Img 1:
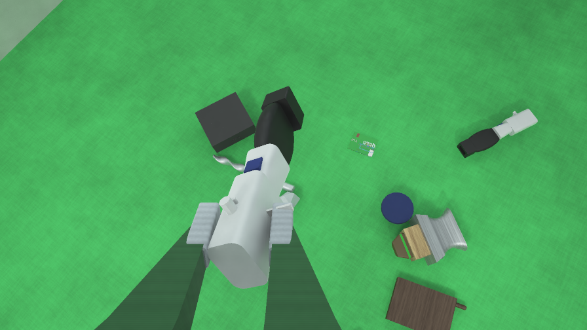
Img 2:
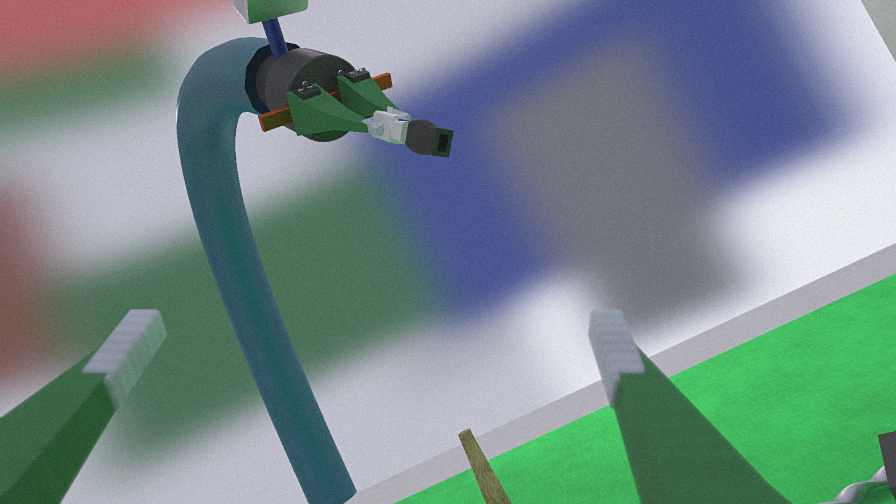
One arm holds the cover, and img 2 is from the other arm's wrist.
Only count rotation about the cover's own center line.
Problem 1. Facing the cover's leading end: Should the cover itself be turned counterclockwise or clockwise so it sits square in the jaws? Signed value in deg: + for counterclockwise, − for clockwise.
26

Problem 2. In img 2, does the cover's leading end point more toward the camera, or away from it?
toward

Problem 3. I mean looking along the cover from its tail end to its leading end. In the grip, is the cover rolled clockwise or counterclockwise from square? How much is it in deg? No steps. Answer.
counterclockwise, 26°

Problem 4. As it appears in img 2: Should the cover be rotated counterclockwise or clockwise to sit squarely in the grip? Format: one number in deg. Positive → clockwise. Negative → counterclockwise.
-26
